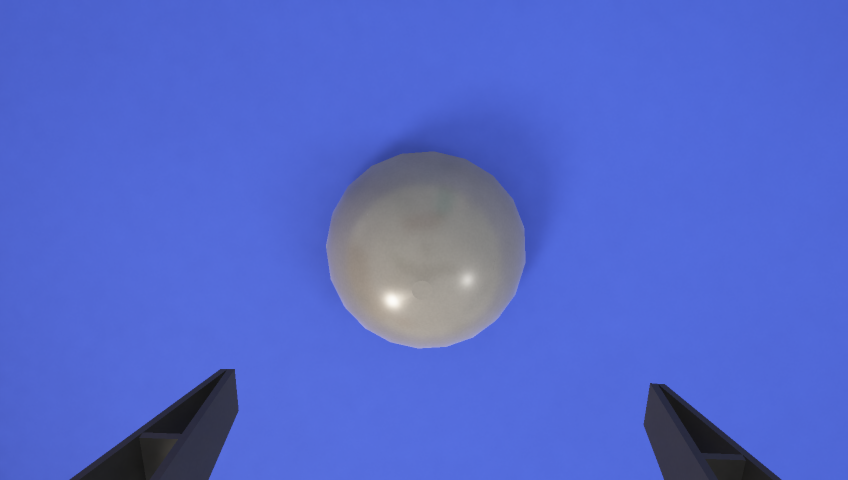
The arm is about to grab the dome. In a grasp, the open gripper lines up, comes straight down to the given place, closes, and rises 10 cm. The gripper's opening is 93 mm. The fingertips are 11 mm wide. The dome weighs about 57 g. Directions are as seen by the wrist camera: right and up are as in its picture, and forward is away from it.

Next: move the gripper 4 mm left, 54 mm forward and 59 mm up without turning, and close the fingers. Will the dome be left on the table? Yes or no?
Yes
